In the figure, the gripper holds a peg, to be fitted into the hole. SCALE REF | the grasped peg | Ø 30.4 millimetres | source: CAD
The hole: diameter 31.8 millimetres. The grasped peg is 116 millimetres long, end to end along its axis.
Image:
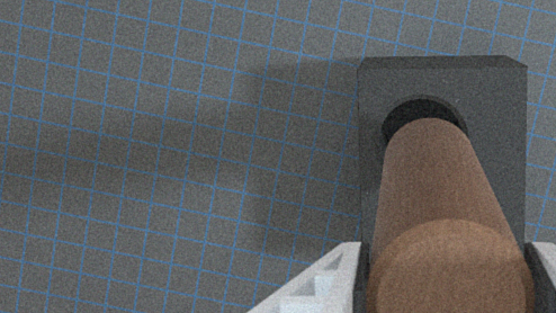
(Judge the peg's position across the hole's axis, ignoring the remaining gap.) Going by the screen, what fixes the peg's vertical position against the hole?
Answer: Bring it higher

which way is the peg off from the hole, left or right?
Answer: right

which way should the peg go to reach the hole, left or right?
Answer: left

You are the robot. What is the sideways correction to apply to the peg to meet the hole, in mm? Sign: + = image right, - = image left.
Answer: -2.1 mm
